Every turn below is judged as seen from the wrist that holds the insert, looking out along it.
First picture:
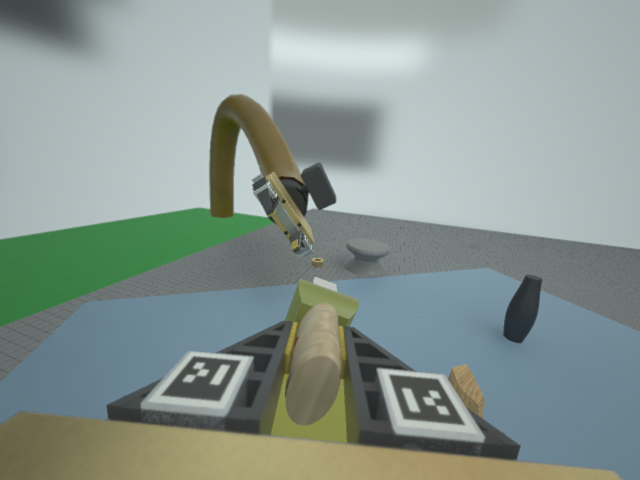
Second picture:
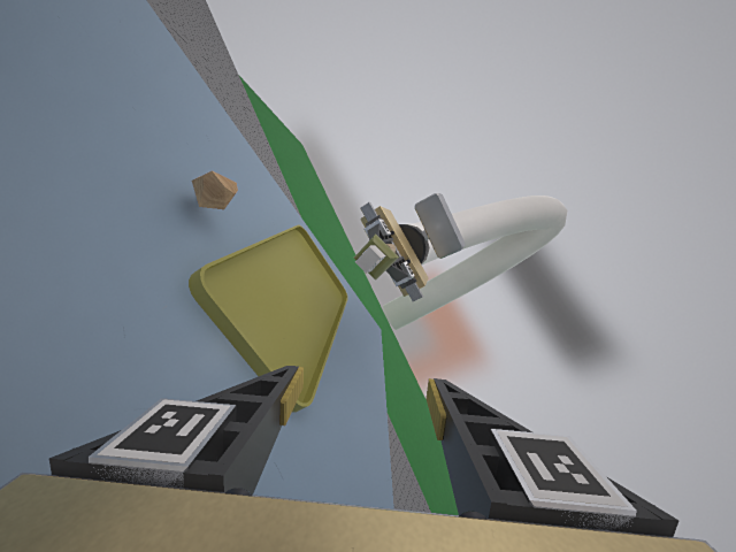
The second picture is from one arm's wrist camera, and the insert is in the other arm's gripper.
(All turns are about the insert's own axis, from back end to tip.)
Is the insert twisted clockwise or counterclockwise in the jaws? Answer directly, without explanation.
clockwise

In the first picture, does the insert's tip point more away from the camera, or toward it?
away
